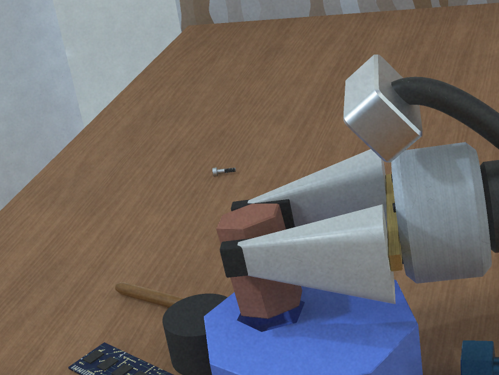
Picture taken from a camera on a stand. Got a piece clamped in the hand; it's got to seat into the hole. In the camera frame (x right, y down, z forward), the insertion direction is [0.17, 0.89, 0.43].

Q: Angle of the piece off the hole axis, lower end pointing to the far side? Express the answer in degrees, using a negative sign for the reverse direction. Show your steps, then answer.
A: If it were straight, the piece would be seen about 57° from end-on
It's seen about 67° from end-on
Its rear end leans 67 - 57 = 10° to the far side, so its lower end points to the near side
Final answer: -10

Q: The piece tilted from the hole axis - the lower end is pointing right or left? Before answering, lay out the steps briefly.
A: Lower end at [272, 304]
50 mm back along its center line: [249, 222]
If it were straight, that would be at [259, 226]
The difference has a component of 8.9 px left
At about 1.85 px/mm, that's 8.9 / 1.85 = 4.8 mm
Its rear end leans asin(4.8 / 50) = 6° that way, so its lower end points right
Final answer: Right

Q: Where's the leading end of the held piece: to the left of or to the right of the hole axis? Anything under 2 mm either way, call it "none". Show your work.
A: Lower end at [272, 304], hole at [270, 311]
Gap along the axis ≈ 4.5 mm
Pushed straight in, it lands at [273, 311]
Its miss has a component of 2.6 px right
Scale that way ≈ 1.78 px/mm
Offset = 2.6 / 1.78 = 1.5 mm
Final answer: none

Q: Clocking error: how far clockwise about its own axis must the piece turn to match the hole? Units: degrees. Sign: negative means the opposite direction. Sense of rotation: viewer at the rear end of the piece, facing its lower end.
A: 10
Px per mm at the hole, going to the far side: 1.0
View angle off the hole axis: 57°
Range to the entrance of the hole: 54.7 cm
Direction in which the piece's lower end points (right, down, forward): [0.27, 0.92, 0.28]
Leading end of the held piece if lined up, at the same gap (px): [269, 304]
